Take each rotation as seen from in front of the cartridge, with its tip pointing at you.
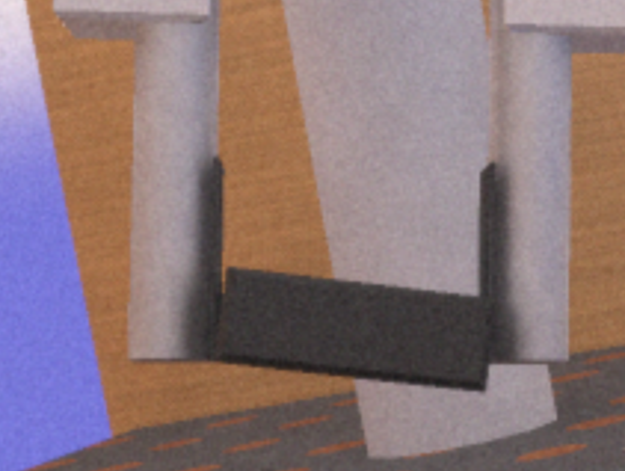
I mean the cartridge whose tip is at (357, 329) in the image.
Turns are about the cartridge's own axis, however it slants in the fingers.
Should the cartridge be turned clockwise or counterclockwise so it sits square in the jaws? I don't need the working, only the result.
Counterclockwise
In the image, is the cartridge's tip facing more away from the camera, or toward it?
Toward
